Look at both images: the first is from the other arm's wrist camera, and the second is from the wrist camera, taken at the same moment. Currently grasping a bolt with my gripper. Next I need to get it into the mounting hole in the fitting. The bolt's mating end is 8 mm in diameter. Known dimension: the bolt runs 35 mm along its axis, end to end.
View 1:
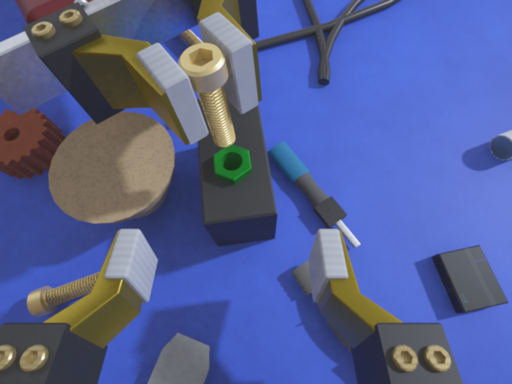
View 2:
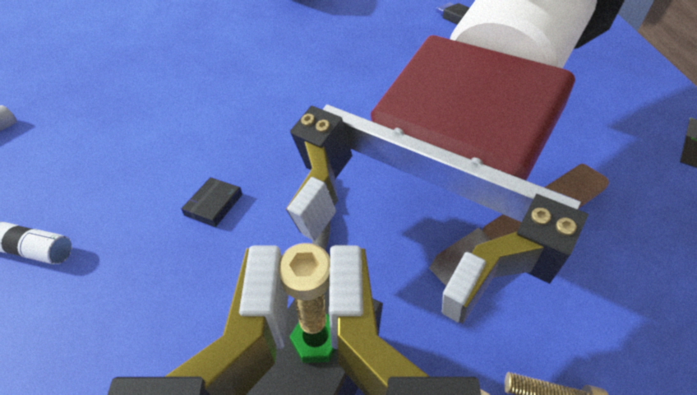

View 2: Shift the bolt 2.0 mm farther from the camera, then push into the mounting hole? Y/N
No. Tilt the bolt's upper end 5° farther from the camera, pivoting on its lower end. Then make that move, and guide it straight in.
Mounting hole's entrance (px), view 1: [231, 161]
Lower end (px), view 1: [224, 139]
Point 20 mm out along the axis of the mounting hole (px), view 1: [225, 132]
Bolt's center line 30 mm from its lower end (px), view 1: [205, 72]
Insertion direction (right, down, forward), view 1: [0.03, 0.39, 0.92]
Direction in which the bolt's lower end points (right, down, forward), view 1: [0.09, 0.45, 0.89]
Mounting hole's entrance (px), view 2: [315, 334]
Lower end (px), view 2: [312, 321]
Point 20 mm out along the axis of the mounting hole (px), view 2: [312, 304]
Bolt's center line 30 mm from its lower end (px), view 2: [305, 274]
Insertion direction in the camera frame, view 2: [0.00, 0.68, 0.73]
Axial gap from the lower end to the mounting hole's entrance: 13.6 mm
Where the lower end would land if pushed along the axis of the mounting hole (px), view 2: [315, 340]
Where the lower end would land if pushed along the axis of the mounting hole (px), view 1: [229, 157]
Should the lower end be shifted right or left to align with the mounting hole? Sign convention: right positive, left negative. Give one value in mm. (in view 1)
0.7
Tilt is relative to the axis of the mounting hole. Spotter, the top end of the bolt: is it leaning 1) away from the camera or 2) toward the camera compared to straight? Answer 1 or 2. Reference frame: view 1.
1
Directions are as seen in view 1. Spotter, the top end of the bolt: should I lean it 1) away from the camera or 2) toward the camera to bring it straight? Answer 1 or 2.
2
